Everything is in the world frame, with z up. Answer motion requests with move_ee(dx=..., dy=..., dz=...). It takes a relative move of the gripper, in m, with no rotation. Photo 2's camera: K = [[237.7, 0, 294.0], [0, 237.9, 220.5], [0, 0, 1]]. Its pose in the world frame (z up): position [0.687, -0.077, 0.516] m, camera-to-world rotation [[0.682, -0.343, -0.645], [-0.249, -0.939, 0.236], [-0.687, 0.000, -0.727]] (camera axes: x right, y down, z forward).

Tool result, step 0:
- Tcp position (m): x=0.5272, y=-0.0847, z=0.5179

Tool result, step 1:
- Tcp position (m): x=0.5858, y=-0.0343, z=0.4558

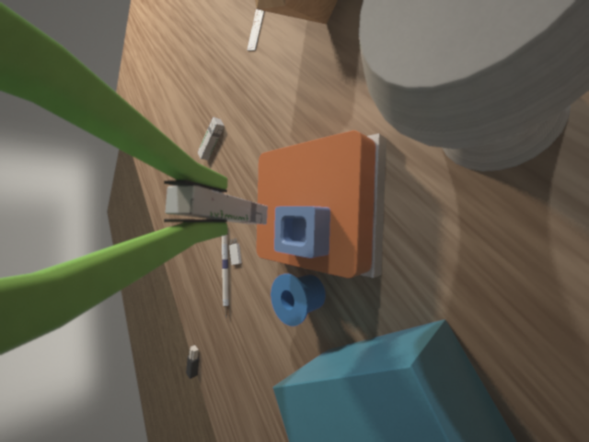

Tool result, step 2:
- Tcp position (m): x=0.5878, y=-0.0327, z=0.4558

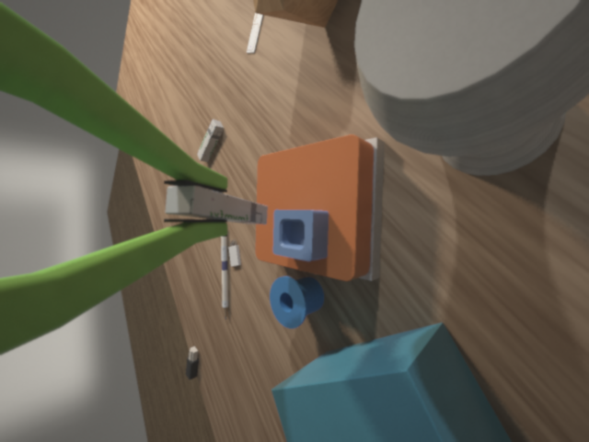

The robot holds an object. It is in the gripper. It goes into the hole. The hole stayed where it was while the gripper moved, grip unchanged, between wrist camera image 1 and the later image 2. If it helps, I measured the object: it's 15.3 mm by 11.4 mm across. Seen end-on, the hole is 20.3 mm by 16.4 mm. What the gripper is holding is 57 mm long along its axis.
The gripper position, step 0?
x=0.5272, y=-0.0847, z=0.5179
